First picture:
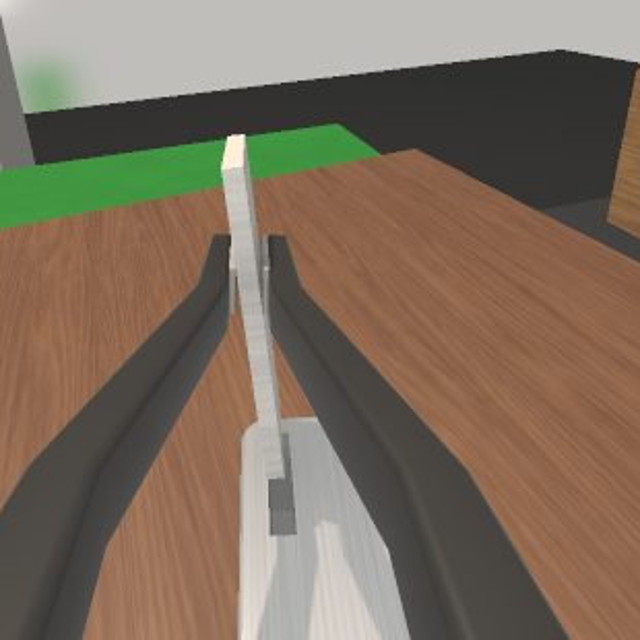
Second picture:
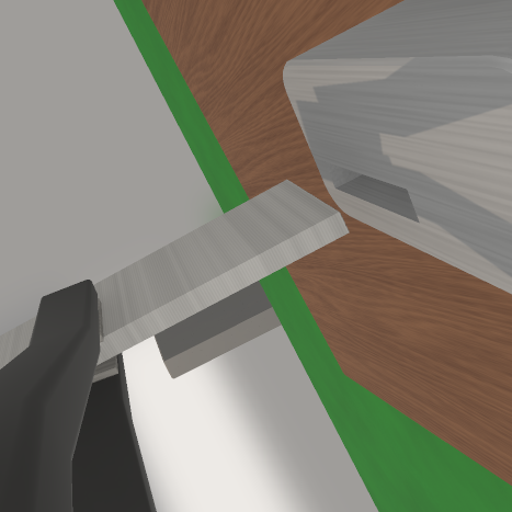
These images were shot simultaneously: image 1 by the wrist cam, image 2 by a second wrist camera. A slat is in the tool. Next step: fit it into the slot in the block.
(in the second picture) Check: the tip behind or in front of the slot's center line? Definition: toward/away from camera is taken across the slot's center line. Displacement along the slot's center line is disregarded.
behind
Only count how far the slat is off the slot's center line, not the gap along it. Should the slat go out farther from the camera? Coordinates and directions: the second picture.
No
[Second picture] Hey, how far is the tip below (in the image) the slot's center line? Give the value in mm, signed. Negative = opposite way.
-2.3
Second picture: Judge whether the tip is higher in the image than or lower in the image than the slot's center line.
higher
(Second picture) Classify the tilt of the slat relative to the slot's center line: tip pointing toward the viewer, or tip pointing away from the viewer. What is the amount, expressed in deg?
toward, 4.9°
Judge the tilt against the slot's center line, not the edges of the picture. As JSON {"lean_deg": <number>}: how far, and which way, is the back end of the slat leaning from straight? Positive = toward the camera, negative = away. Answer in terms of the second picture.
{"lean_deg": -4.9}
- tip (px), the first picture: (273, 435)
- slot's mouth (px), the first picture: (280, 479)
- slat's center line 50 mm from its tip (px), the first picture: (255, 300)
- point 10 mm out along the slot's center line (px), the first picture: (278, 456)
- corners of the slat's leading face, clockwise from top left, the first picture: (264, 400), (279, 399), (284, 478), (266, 479)
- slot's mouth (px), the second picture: (366, 188)
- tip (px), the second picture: (315, 202)
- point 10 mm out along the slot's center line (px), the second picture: (325, 209)
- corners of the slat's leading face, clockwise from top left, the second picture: (287, 179), (339, 211), (349, 232), (296, 196)
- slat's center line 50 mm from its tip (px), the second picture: (128, 303)
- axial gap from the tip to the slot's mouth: 8.6 mm
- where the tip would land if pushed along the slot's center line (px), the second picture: (348, 185)
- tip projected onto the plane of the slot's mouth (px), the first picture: (275, 455)
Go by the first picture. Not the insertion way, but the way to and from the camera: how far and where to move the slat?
8.1 mm closer to the camera
